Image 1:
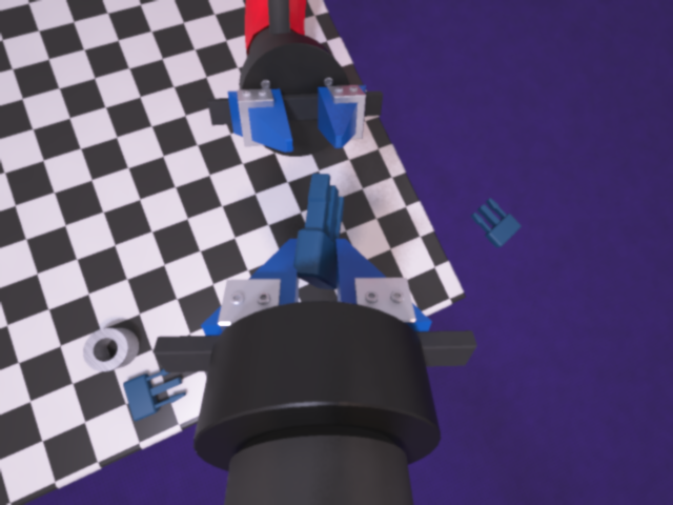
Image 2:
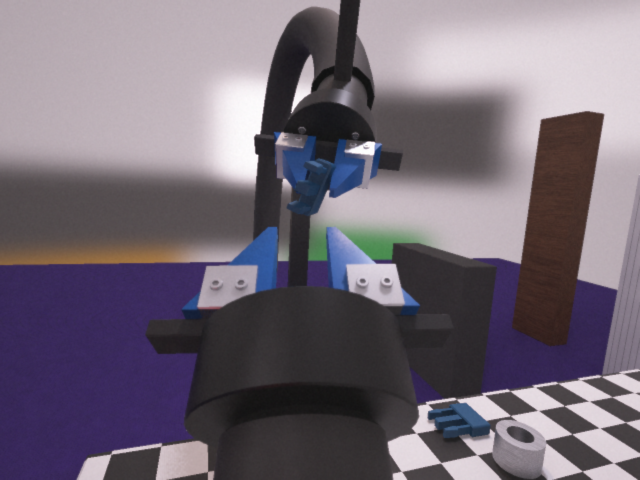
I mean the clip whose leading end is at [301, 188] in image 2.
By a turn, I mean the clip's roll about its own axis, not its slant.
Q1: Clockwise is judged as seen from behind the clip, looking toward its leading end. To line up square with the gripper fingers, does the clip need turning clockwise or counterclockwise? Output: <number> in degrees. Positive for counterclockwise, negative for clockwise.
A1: -17

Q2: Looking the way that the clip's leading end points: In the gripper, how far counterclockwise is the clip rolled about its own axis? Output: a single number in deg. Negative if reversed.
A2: 17

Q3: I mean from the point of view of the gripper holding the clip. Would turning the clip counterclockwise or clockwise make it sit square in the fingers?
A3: clockwise

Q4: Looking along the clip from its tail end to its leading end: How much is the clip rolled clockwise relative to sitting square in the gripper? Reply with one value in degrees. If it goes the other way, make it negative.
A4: -17

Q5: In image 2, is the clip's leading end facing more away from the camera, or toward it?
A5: toward
